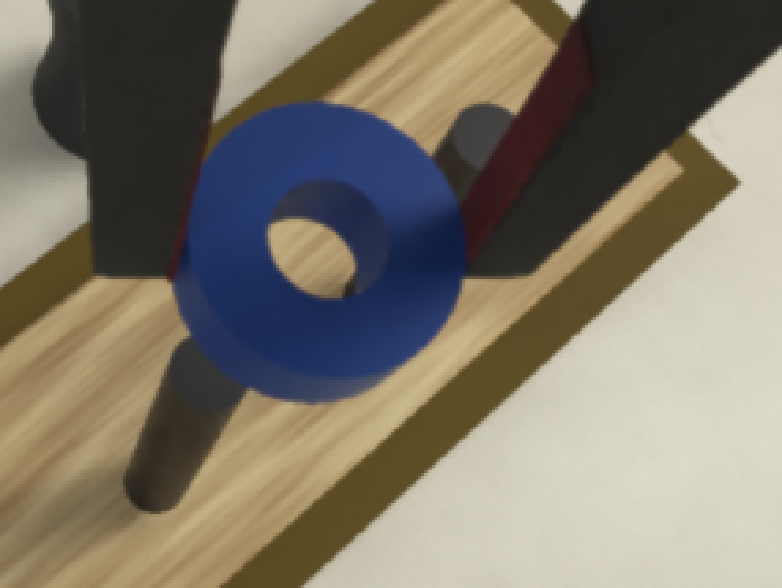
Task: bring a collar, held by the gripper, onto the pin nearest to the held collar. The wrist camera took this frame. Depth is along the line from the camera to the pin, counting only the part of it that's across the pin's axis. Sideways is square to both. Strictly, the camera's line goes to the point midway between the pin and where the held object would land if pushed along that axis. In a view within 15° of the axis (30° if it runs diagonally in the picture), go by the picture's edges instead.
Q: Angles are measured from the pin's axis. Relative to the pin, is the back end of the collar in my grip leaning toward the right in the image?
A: Yes

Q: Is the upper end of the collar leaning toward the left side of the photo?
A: No

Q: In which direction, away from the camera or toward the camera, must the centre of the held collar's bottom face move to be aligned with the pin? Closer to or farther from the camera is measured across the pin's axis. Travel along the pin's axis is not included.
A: away

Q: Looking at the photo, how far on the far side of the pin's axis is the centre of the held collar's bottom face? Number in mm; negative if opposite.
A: -2.0

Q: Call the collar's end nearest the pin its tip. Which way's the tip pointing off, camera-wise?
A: Away from the camera.

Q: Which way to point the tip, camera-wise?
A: Toward the camera.
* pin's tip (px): (210, 370)
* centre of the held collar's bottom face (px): (301, 274)
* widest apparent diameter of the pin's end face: 85 px
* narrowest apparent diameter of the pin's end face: 77 px
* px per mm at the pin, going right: 8.0
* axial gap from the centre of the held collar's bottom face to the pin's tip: 30.0 mm
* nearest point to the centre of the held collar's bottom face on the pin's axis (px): (275, 239)
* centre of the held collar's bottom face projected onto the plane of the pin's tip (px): (230, 398)
